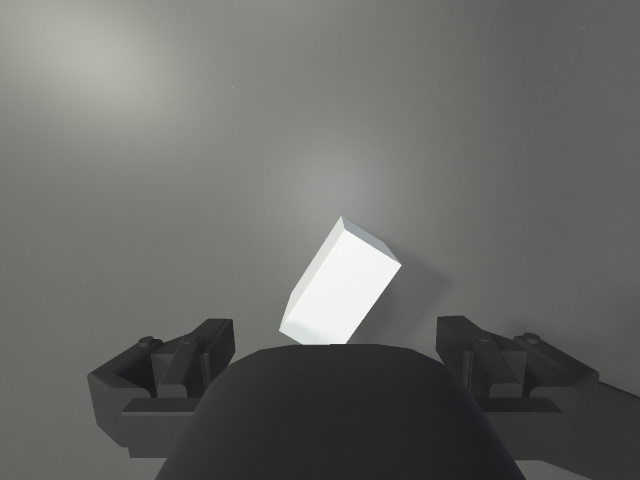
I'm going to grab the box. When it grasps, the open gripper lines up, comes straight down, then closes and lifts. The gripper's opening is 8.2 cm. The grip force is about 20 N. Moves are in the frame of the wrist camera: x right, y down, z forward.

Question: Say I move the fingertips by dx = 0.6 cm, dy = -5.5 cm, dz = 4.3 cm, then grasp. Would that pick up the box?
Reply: No
